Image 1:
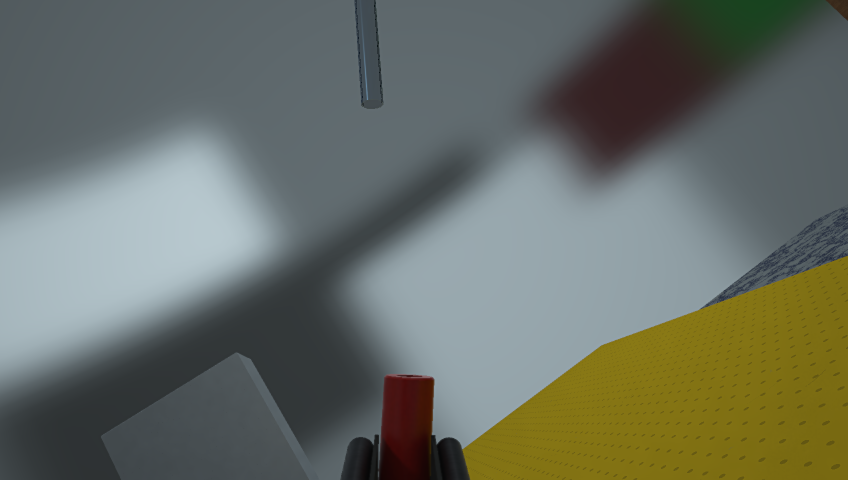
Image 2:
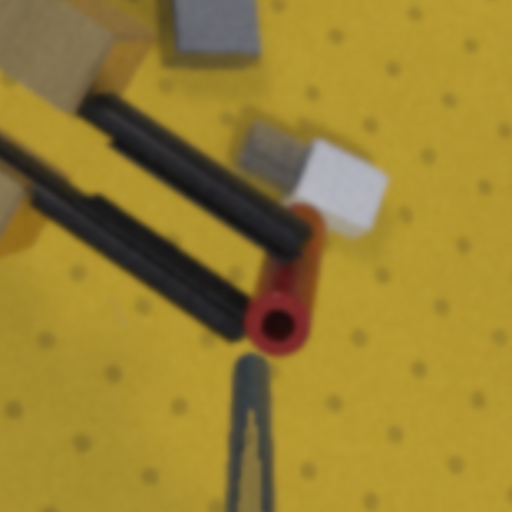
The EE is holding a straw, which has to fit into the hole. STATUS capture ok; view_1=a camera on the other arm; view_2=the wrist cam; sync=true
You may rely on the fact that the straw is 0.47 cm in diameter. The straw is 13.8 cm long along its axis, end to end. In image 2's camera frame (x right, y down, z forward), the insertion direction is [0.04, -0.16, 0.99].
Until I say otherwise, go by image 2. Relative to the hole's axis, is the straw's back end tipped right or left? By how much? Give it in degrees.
right, 3°
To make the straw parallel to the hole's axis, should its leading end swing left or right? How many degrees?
right, 3°
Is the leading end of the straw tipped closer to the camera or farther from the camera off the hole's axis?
farther
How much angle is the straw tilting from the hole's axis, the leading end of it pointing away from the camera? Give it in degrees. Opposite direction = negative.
+7
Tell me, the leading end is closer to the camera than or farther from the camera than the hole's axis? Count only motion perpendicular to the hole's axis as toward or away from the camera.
closer
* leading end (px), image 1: [372, 104]
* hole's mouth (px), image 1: [409, 375]
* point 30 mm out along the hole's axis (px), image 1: [416, 232]
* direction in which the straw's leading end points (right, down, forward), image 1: [0.08, 0.98, -0.19]
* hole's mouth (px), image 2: [277, 325]
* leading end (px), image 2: [251, 371]
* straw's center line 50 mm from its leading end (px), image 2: [250, 498]
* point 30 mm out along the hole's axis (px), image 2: [262, 394]
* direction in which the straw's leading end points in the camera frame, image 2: [-0.05, -0.05, 1.00]
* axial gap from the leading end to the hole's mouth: 56.2 mm
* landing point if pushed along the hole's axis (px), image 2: [282, 247]
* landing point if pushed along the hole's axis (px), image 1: [353, 375]
